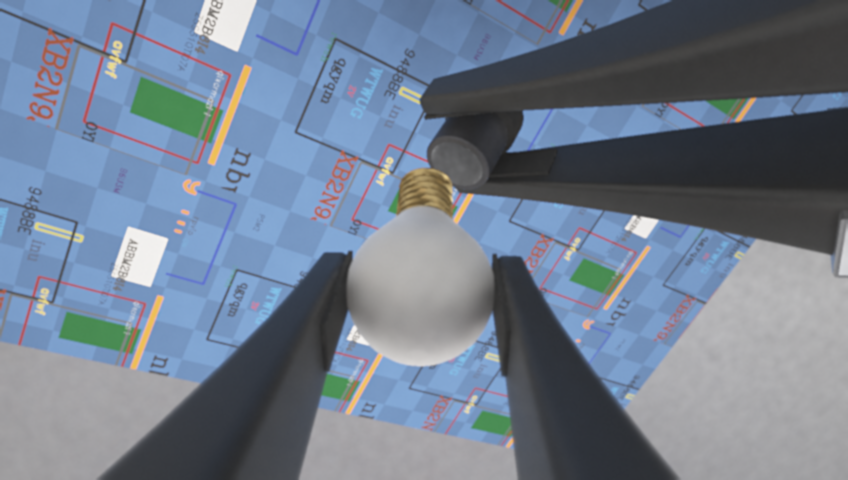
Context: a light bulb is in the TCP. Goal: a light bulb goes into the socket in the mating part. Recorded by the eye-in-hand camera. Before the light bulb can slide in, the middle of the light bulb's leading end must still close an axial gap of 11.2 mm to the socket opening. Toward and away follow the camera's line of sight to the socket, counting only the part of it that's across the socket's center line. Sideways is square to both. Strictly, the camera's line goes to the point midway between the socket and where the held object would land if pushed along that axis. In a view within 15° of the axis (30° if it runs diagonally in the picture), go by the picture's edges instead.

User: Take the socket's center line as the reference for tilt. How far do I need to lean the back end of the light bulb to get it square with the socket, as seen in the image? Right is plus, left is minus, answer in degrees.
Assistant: -20°

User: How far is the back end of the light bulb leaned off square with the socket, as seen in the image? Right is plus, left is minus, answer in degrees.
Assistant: 20°

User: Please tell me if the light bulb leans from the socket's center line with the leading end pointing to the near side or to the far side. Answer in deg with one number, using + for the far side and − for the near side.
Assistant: 11

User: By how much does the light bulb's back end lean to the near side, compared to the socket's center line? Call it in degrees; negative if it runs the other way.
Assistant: 11
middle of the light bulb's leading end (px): (426, 186)
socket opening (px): (456, 164)
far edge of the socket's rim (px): (446, 179)
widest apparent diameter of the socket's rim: 55 px
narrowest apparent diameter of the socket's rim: 38 px
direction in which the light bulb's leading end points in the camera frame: [0.04, -0.75, 0.66]
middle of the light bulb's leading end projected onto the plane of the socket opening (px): (443, 158)
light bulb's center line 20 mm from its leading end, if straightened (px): (390, 242)
